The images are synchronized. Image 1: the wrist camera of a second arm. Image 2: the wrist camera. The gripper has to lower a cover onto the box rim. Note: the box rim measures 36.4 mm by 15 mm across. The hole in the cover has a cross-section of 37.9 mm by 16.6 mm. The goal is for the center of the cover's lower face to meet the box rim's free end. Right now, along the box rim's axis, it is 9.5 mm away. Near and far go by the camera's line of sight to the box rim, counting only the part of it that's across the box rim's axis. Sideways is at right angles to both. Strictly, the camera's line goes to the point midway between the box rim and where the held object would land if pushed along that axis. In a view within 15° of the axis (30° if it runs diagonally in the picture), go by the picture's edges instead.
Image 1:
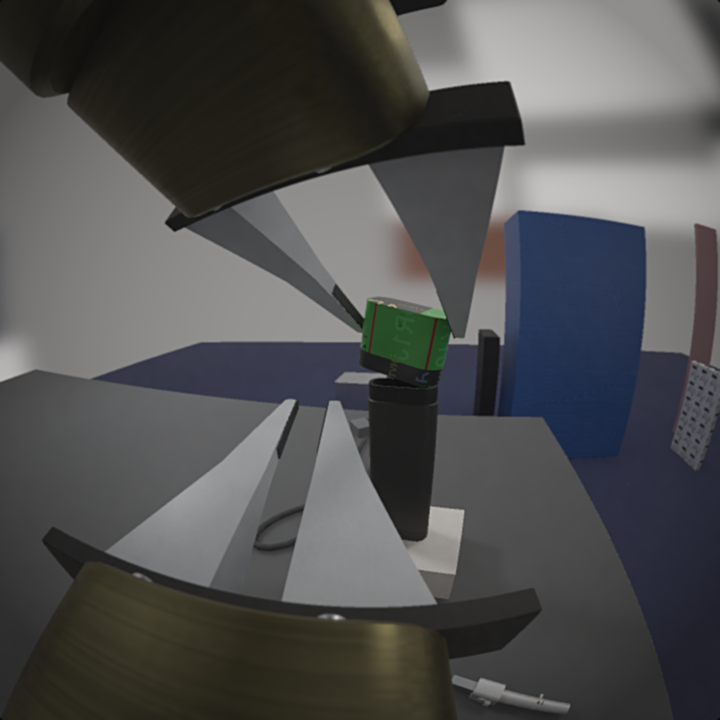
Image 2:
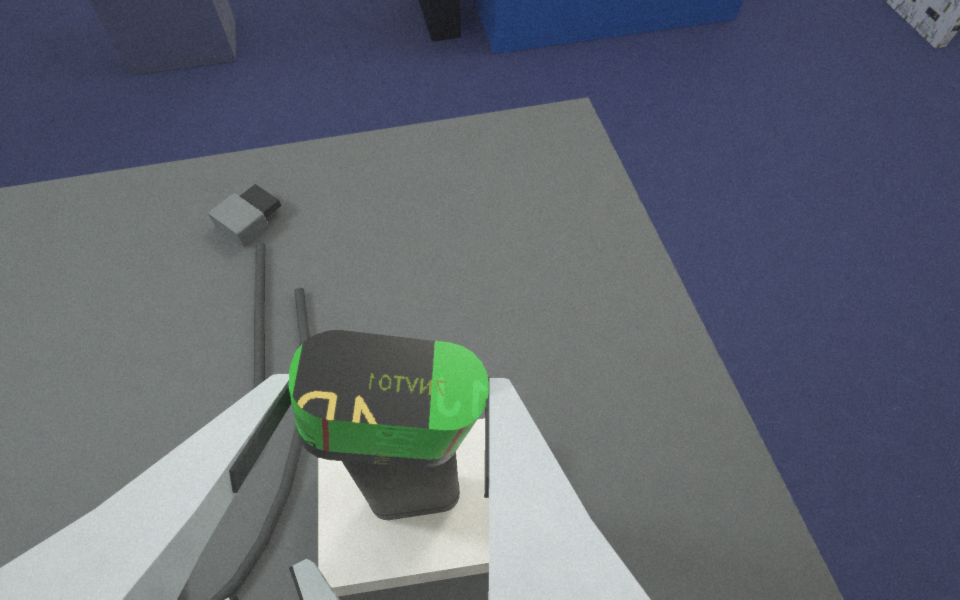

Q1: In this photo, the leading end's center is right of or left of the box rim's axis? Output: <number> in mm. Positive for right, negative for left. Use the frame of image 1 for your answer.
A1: -2.2
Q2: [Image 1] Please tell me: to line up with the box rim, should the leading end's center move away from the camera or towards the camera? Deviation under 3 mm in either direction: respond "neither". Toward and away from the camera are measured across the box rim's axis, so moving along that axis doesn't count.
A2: Away
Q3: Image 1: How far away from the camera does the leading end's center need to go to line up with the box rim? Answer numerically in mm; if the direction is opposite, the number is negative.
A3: 10.2
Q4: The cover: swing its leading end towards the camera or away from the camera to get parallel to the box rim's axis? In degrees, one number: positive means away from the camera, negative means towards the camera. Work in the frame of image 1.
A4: -7
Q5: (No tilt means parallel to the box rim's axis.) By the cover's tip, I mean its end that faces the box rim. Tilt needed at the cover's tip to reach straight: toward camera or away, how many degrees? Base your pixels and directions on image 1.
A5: Toward, 7°
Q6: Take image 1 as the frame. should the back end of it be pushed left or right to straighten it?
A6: left
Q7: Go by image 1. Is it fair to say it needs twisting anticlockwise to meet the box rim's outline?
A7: Yes
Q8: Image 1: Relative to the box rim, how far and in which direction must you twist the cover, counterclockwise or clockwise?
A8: Twist it 10° counterclockwise.
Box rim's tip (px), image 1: (402, 382)
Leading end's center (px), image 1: (398, 370)
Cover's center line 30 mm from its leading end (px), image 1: (409, 309)
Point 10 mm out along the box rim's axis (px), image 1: (402, 364)
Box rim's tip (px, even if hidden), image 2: (383, 401)
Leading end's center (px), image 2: (381, 425)
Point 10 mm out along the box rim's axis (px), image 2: (378, 386)
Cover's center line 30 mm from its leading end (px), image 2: (391, 381)
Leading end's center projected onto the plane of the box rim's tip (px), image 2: (386, 437)
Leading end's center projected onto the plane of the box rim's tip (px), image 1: (398, 389)
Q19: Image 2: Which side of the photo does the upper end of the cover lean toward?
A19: The right.
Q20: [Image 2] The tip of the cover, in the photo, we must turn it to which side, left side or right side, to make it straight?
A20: right
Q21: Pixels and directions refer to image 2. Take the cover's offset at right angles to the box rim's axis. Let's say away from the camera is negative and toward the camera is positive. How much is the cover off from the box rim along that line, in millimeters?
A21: +10.1 mm
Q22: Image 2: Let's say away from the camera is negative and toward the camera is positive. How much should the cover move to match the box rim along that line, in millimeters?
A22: -10.1 mm
